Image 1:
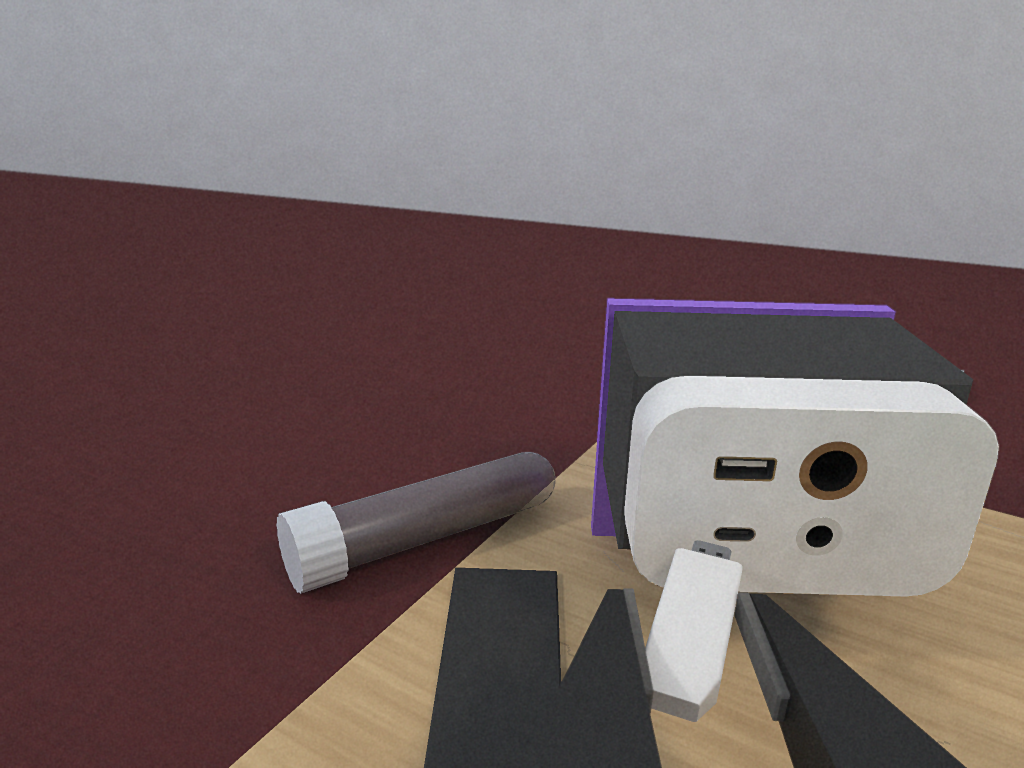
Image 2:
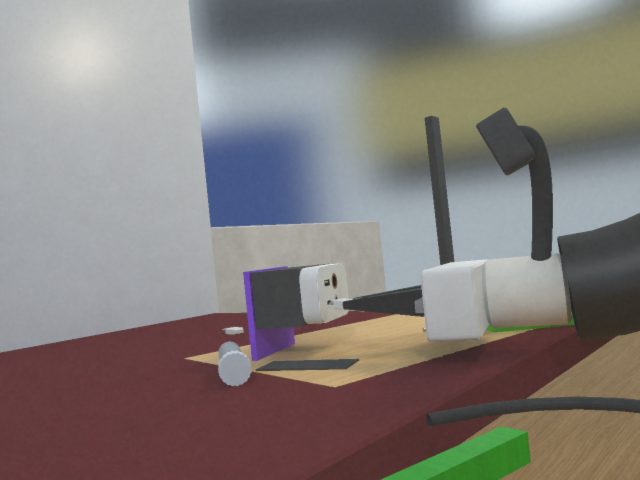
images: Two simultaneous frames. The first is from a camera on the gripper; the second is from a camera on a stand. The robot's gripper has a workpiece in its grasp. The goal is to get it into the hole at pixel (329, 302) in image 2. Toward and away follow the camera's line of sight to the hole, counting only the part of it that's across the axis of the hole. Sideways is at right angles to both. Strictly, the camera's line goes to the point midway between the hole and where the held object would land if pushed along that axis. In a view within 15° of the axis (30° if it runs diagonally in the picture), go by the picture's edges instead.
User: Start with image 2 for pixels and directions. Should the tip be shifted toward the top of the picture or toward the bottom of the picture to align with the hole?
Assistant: up
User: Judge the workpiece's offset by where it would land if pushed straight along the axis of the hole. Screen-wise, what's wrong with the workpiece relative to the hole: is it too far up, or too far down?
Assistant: It's too far down on the screen.
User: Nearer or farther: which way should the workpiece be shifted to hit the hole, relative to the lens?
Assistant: Farther
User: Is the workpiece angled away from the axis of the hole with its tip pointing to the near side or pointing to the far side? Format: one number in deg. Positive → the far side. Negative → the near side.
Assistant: 20
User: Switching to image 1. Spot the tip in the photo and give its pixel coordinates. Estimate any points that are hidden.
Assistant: (712, 547)
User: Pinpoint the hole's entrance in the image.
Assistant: (734, 534)
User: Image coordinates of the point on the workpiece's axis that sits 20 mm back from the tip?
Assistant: (696, 609)
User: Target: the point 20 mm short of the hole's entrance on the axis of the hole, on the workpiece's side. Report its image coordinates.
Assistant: (758, 590)
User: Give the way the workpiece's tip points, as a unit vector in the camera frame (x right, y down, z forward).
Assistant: [0.37, -0.45, 0.82]
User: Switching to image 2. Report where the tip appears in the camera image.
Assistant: (332, 302)
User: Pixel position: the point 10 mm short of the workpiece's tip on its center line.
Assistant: (341, 303)
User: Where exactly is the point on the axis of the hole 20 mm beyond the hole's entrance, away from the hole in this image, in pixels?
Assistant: (350, 300)
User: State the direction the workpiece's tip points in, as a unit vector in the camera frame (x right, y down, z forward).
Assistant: [-0.75, 0.00, 0.67]
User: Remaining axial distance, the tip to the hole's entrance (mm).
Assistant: 5.1 mm
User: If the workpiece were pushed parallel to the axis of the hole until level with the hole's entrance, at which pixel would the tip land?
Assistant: (326, 303)
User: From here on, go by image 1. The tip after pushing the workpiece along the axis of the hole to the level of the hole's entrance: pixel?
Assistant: (707, 534)
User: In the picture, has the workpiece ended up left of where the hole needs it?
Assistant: Yes
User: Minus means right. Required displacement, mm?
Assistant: -5.6 mm
